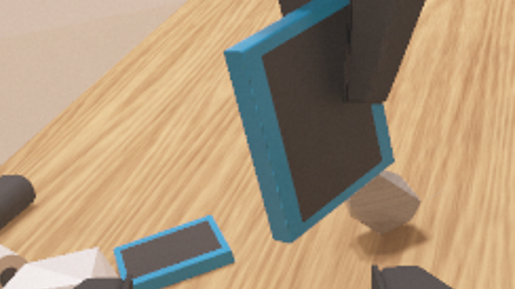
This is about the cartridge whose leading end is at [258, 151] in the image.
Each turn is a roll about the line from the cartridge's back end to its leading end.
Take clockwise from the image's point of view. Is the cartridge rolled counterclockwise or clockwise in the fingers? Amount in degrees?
clockwise, 1.8°
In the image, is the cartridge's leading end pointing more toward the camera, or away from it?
toward
